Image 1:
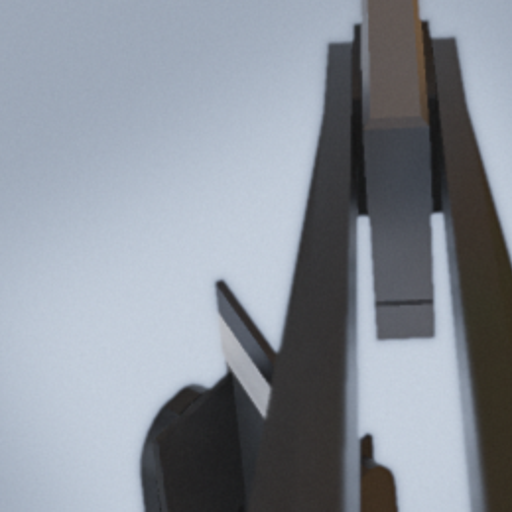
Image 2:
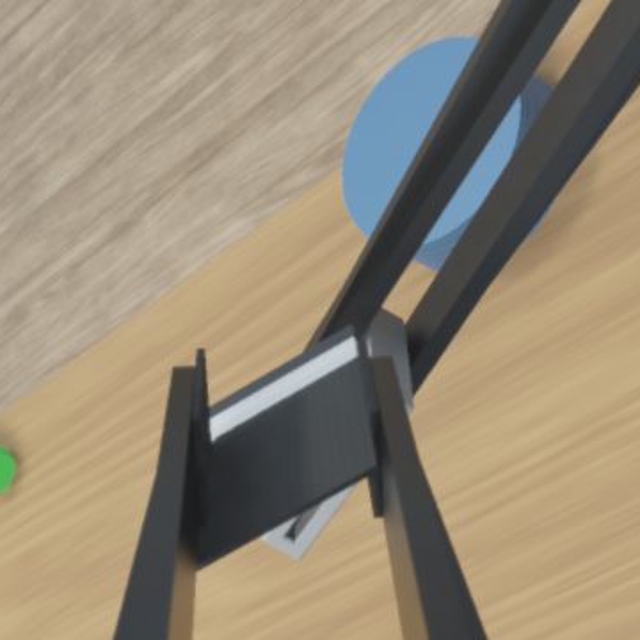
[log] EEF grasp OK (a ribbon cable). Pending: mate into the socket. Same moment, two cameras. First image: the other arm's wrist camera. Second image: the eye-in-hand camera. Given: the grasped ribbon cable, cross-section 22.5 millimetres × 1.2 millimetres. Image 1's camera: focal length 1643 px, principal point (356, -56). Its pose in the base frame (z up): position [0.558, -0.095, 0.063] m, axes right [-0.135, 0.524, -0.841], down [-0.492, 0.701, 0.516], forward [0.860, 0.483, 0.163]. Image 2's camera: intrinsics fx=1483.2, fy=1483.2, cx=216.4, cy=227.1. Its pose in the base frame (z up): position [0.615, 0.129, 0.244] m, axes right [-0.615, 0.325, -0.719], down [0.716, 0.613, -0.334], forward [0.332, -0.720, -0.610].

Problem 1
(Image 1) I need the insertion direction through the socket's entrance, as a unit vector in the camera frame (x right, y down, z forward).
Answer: [-0.05, -0.86, -0.50]
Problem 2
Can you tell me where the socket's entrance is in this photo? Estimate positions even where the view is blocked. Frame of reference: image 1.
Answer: (401, 252)
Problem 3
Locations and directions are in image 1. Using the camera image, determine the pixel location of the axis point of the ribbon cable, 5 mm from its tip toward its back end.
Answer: (263, 375)
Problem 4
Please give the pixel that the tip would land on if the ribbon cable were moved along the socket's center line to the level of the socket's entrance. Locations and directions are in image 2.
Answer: (276, 365)
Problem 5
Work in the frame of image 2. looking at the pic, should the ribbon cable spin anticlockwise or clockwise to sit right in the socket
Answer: anticlockwise
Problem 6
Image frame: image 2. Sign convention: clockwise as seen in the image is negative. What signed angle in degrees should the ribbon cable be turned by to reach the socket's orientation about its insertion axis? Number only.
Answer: 26
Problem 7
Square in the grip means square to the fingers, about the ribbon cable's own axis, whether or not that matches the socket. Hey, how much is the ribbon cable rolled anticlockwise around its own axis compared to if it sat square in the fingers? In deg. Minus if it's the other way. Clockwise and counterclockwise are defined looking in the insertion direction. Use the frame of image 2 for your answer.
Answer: 29
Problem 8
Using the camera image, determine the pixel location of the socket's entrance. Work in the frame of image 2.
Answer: (335, 477)
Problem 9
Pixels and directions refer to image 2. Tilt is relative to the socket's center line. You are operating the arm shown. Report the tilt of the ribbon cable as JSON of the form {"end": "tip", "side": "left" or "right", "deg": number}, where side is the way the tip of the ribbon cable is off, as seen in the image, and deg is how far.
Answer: {"end": "tip", "side": "left", "deg": 3}
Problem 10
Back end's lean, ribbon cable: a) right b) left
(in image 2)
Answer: a
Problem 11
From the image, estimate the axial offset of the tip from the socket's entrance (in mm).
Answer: 2.1 mm
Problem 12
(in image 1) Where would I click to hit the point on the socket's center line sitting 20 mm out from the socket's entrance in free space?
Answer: (408, 387)
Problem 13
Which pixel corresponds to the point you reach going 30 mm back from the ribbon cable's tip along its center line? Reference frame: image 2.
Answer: (281, 487)
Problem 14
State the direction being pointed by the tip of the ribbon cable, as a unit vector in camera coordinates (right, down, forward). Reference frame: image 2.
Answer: [0.02, -0.31, 0.95]
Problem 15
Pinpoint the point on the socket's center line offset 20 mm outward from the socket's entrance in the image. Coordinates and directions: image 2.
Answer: (337, 567)
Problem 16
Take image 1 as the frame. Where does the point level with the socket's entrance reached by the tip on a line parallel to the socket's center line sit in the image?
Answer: (258, 321)
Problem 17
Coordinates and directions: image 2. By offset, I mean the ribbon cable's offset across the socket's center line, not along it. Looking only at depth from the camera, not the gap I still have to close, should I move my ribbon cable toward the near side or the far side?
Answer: Toward the far side.
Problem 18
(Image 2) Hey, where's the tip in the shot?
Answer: (276, 372)
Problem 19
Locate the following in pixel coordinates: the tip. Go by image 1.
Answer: (259, 337)
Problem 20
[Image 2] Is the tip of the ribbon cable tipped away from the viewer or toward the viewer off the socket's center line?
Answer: Away
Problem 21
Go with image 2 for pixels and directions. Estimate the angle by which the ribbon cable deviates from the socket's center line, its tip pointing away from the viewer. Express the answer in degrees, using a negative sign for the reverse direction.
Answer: 4
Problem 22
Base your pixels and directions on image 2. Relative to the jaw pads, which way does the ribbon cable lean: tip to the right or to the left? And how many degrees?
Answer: 0°
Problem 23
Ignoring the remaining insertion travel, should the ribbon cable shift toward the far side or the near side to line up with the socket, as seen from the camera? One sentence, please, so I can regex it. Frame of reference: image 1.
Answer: It should shift toward the far side.
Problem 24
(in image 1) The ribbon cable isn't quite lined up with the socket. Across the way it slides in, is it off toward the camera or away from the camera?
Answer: toward
